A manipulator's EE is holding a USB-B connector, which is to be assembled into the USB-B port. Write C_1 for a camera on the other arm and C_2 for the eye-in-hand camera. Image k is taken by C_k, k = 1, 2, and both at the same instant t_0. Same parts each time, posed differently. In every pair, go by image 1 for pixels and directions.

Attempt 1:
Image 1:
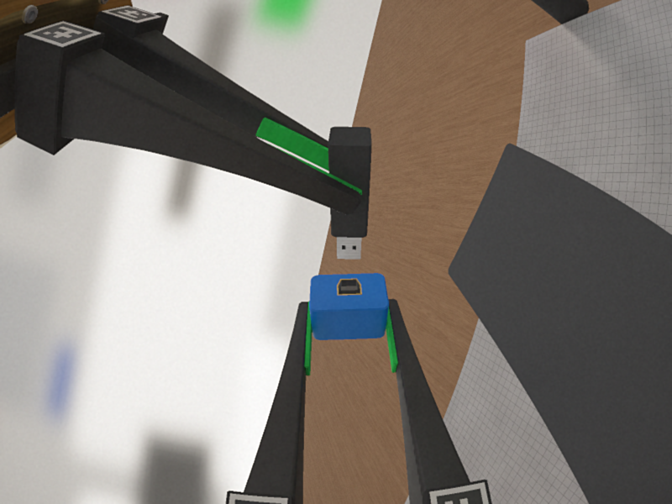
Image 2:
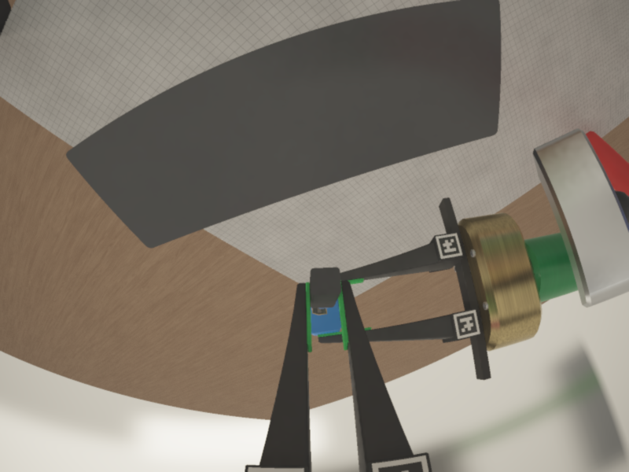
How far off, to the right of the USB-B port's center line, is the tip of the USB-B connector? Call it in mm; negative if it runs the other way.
0.0
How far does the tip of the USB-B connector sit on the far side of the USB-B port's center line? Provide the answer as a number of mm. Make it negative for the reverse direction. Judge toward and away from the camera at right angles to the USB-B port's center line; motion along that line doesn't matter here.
-1.7
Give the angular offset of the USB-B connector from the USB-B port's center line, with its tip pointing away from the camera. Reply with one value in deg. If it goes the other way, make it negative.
4

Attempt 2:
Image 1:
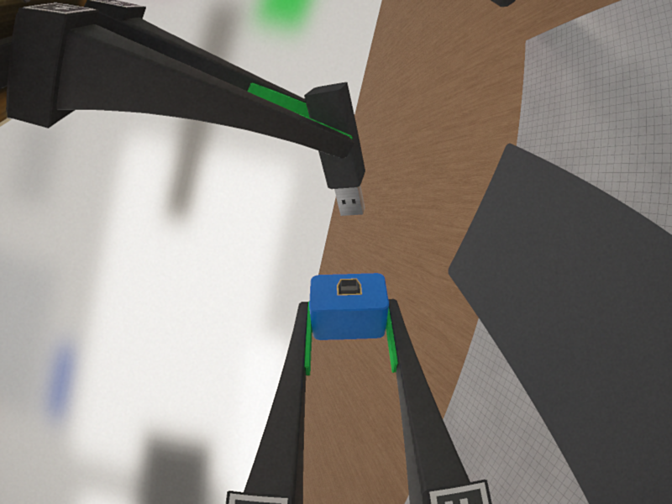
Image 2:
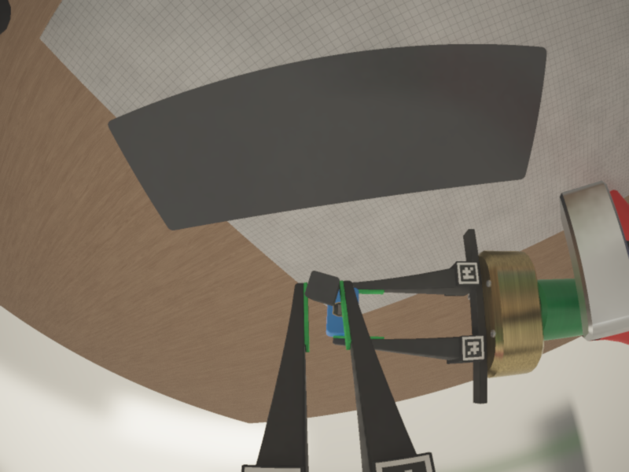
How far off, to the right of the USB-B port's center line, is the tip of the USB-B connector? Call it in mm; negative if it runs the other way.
1.6
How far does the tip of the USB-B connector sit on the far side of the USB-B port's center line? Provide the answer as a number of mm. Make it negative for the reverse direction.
9.1
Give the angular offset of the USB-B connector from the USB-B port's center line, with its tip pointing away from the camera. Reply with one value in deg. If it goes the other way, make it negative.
-2

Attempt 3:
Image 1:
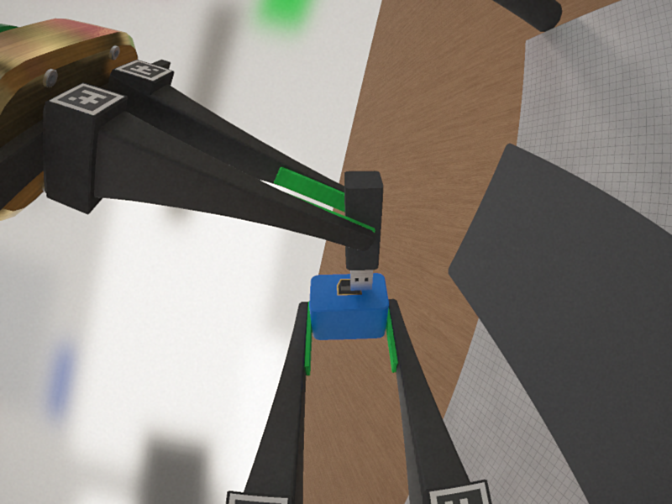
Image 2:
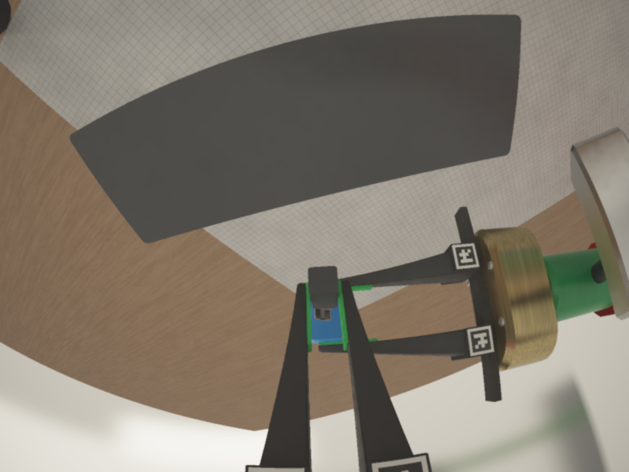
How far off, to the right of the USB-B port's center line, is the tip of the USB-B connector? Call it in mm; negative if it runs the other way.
4.4
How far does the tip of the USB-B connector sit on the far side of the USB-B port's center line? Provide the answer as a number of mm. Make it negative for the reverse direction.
-1.1
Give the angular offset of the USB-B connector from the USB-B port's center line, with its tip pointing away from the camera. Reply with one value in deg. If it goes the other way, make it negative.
-2

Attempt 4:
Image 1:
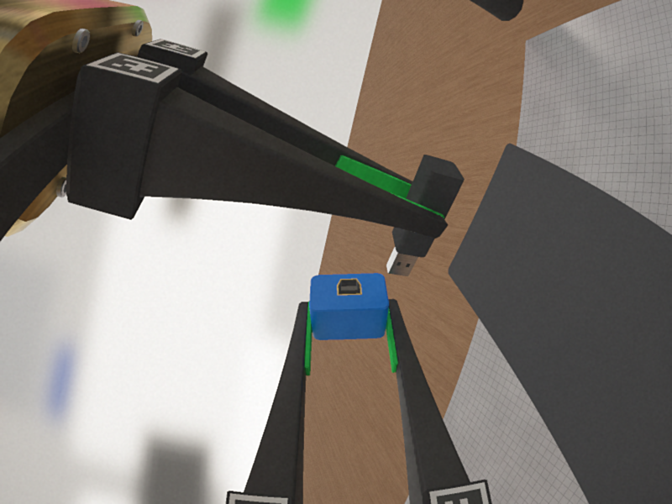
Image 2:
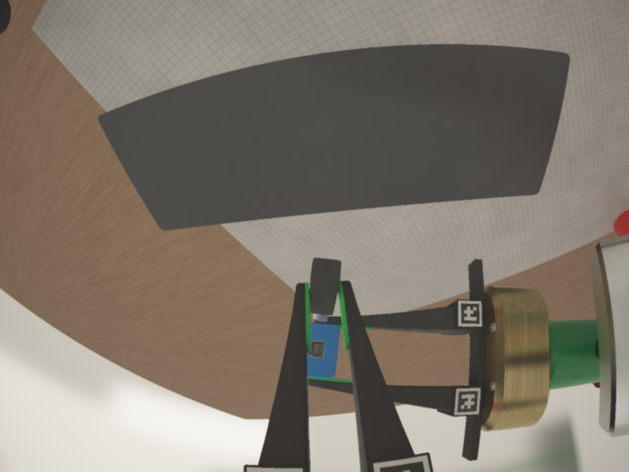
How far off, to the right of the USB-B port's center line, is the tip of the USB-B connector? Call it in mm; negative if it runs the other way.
17.7

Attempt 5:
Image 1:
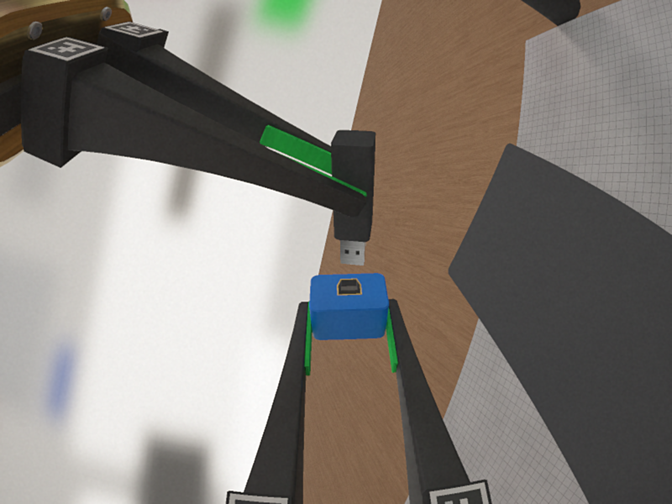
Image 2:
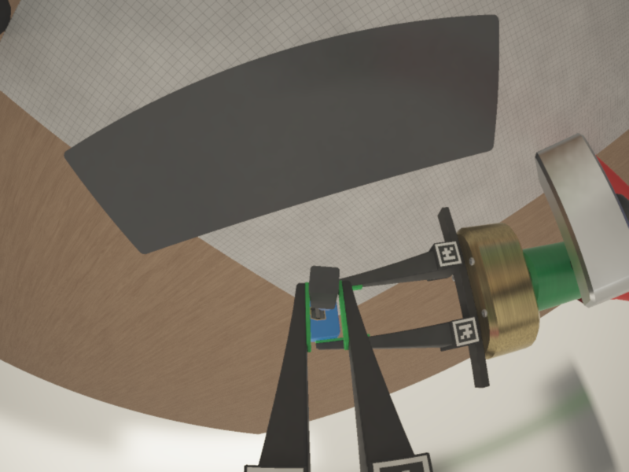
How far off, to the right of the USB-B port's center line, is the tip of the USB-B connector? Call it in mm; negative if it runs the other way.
1.6
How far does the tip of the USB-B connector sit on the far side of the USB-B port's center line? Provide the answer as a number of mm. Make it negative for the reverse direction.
-3.2
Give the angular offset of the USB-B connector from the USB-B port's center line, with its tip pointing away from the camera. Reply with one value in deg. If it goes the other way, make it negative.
0
